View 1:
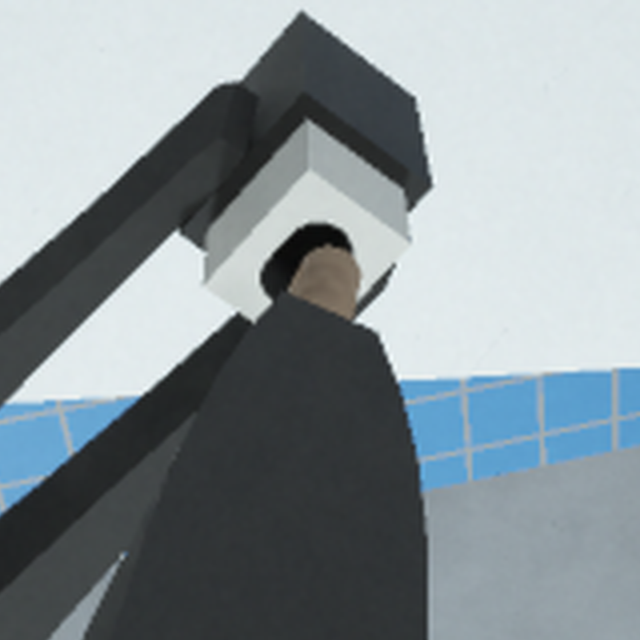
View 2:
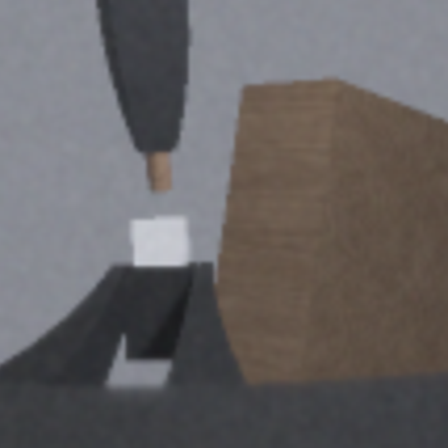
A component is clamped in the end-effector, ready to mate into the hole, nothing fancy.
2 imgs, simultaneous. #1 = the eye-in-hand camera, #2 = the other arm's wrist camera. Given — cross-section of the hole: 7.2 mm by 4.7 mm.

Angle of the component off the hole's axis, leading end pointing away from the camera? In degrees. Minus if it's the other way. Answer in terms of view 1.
-6

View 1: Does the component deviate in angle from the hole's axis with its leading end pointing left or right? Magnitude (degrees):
10° right

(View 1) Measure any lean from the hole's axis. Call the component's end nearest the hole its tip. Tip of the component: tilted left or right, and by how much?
Right by 10°

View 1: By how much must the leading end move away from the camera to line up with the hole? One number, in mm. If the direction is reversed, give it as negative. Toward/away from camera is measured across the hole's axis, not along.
2

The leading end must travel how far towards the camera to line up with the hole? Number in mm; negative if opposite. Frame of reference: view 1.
-2

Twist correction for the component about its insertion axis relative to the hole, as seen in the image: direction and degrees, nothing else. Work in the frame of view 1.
clockwise 16°

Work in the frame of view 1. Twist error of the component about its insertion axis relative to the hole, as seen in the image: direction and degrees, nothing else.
counterclockwise 16°
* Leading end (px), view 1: (324, 283)
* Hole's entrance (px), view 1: (306, 265)
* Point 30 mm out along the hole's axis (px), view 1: (315, 559)
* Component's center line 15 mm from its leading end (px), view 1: (286, 439)
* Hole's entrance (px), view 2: (161, 218)
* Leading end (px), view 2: (160, 189)
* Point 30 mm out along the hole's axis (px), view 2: (157, 49)
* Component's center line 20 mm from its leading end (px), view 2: (148, 77)
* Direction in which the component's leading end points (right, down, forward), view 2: [0.10, 0.99, -0.04]
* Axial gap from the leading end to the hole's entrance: 5 mm
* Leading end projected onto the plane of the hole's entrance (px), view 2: (161, 219)
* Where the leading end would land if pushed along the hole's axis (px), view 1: (322, 245)
